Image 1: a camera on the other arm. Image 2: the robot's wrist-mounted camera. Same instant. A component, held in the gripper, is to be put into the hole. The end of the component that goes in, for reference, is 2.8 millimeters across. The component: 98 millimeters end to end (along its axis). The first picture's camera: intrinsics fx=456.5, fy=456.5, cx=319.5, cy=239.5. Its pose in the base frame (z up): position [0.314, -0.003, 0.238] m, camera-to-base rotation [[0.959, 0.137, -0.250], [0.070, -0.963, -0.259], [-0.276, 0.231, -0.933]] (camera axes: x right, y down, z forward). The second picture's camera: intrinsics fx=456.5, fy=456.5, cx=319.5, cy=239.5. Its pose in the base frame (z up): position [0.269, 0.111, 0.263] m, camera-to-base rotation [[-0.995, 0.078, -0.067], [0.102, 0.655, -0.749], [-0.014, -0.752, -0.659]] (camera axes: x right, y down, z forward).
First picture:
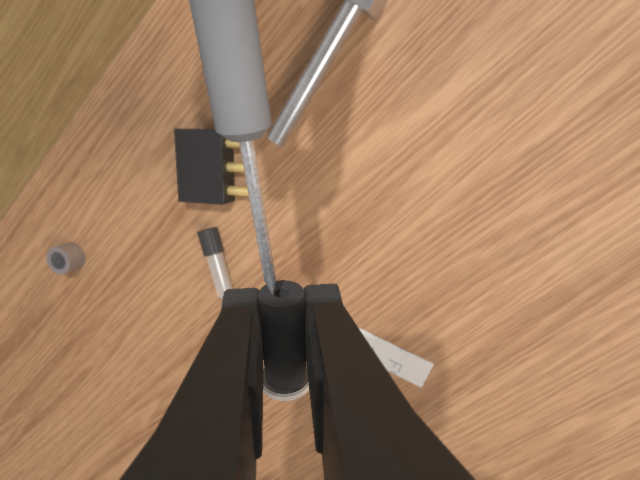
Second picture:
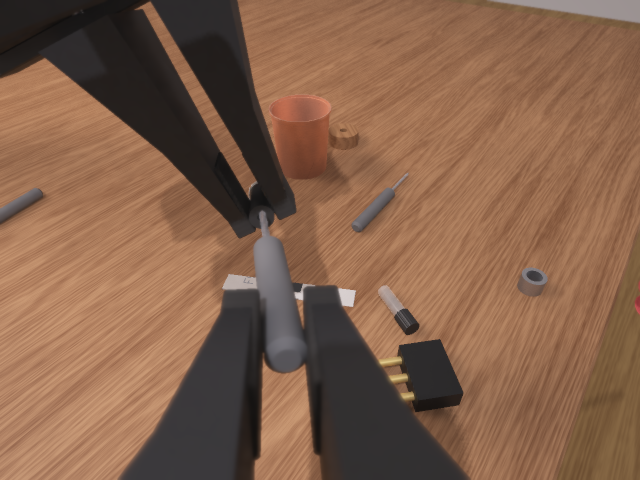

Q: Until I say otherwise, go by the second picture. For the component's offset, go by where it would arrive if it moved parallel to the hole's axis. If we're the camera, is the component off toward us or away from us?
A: toward us
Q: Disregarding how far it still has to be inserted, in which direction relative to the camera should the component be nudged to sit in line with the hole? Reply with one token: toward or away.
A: away
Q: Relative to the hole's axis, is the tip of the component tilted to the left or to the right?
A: left
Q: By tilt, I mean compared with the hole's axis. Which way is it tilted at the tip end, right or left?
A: left
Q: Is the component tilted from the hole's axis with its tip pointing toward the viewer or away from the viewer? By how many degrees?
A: 3 degrees away
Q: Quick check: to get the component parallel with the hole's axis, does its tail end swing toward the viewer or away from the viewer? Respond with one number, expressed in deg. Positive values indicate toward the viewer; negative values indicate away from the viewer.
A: -3
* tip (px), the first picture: (272, 293)
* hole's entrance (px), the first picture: (281, 293)
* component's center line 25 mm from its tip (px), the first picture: (255, 193)
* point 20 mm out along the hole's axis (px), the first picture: (277, 217)
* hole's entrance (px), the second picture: (261, 217)
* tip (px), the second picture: (261, 210)
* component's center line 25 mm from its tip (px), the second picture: (265, 234)
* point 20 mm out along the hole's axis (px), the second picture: (260, 237)
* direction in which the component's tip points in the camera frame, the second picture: [-0.17, -0.40, 0.90]
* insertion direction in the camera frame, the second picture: [-0.10, -0.44, 0.89]
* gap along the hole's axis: 2.5 mm
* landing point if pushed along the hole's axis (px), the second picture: (262, 208)
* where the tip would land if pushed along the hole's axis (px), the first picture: (273, 302)
